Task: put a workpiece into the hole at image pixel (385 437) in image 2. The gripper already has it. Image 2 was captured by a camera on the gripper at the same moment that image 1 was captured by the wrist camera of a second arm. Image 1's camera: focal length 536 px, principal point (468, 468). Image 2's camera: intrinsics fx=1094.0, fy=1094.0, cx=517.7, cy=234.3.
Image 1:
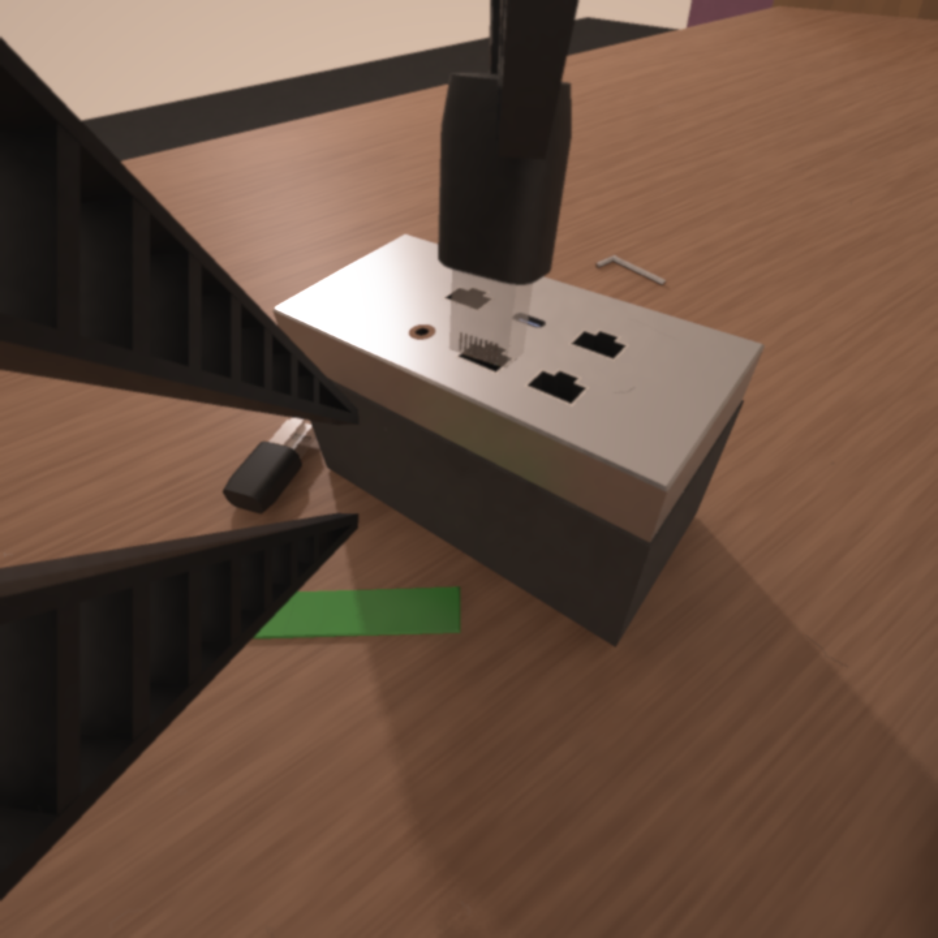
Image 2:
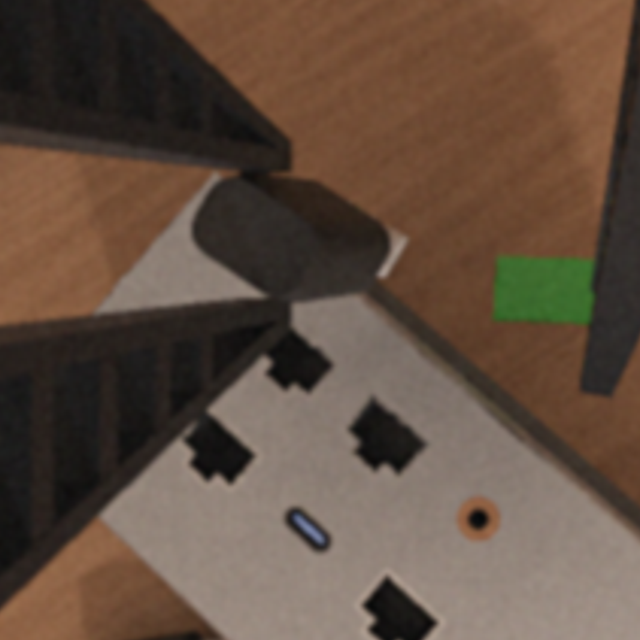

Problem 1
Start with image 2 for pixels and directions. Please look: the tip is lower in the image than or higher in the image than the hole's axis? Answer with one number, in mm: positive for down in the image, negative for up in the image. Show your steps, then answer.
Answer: Tip at (366, 236), hole at (385, 437)
Gap along the axis ≈ 23.4 mm
Pushed straight in, it lands at (395, 255)
Its miss has a component of 181.2 px up in the image
Scale that way ≈ 5.85 px/mm
Offset = 181.2 / 5.85 = 31.0 mm
Answer: -31.0
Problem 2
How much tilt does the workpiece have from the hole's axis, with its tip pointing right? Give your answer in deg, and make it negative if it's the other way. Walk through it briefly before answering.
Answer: Tip at (366, 236)
30 mm back along its center line: (287, 236)
If it were straight, that would be at (314, 202)
The difference has a component of 27.6 px left
At about 7.8 px/mm, that's 27.6 / 7.8 = 3.5 mm
Its back end leans asin(3.5 / 30) = 7° that way, so its tip points right
Answer: +7
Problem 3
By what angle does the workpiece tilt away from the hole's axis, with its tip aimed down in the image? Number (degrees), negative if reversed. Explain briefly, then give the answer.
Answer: Tip at (366, 236)
30 mm back along its center line: (287, 236)
If it were straight, that would be at (314, 202)
The difference has a component of 33.5 px down in the image
At about 7.86 px/mm, that's 33.5 / 7.86 = 4.3 mm
Its back end leans asin(4.3 / 30) = 8° that way, so its tip points up in the image
Answer: -8
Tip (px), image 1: (486, 352)
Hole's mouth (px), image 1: (484, 357)
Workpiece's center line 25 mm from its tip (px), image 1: (499, 199)
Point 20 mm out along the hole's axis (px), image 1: (481, 283)
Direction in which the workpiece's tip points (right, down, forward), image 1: [-0.06, 0.78, 0.63]
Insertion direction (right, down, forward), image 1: [0.05, 0.68, 0.73]
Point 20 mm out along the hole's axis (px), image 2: (359, 441)
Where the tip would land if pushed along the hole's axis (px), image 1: (489, 444)
